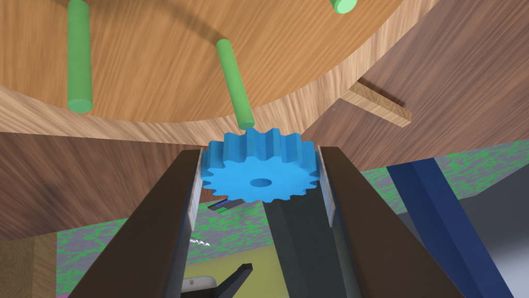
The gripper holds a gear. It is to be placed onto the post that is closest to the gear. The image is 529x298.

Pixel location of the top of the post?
(247, 126)

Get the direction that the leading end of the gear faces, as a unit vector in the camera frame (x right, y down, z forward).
[-0.03, -0.88, 0.48]

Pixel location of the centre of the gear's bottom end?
(260, 157)

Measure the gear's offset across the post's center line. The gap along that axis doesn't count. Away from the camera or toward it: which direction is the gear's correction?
Toward the camera.

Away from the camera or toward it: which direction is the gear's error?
Away from the camera.

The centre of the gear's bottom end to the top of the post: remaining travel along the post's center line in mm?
11.7 mm

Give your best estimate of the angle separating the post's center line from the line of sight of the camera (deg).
58

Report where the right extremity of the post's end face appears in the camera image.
(253, 124)

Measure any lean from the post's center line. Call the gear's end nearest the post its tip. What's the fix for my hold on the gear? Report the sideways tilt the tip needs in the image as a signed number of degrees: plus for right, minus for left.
-14°

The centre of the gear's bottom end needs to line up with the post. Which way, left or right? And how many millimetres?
1.1 mm left

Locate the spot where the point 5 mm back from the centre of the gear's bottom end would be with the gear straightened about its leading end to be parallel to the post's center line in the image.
(264, 171)

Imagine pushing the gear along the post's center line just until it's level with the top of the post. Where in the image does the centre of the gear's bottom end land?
(251, 127)

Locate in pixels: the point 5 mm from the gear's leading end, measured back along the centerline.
(260, 172)

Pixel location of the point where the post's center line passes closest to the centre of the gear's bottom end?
(256, 157)
